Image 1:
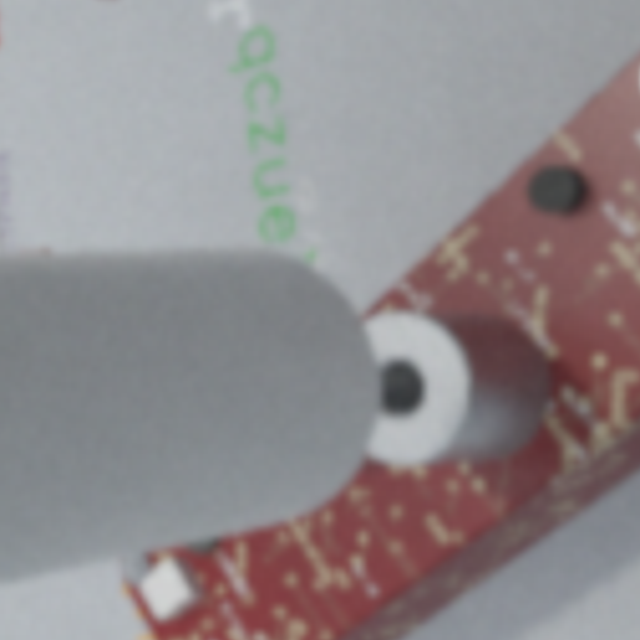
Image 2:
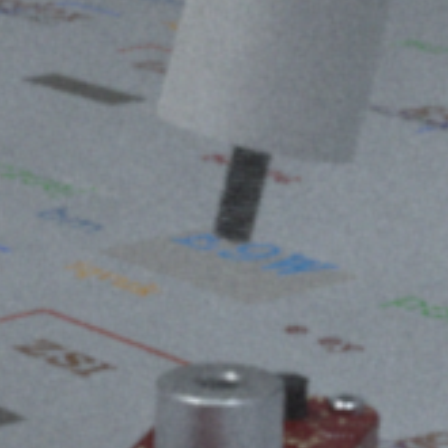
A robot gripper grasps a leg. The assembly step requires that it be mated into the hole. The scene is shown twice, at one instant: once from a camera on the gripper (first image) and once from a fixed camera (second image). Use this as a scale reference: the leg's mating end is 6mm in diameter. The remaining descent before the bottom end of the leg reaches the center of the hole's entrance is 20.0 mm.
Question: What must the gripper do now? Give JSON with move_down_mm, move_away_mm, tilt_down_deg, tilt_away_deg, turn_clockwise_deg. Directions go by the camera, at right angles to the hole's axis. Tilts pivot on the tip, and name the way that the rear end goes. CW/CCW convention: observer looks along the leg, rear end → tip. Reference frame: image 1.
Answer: {"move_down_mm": 1.4, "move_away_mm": 2.2, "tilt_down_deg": -3, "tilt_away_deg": 13, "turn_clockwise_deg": 0}
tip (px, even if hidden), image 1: [302, 377]
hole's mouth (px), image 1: [397, 388]
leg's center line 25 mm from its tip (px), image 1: [191, 391]
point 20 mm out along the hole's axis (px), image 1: [285, 390]
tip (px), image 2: [230, 239]
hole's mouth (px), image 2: [220, 381]
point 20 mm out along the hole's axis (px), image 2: [223, 243]
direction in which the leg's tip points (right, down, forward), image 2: [-0.23, 0.95, 0.21]
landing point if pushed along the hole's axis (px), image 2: [227, 376]
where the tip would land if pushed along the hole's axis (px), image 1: [414, 375]
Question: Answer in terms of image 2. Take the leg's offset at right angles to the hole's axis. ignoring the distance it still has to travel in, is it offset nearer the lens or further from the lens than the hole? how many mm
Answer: further from the lens, 2 mm
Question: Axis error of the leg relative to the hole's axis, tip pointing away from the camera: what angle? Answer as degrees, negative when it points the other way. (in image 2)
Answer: -5.6
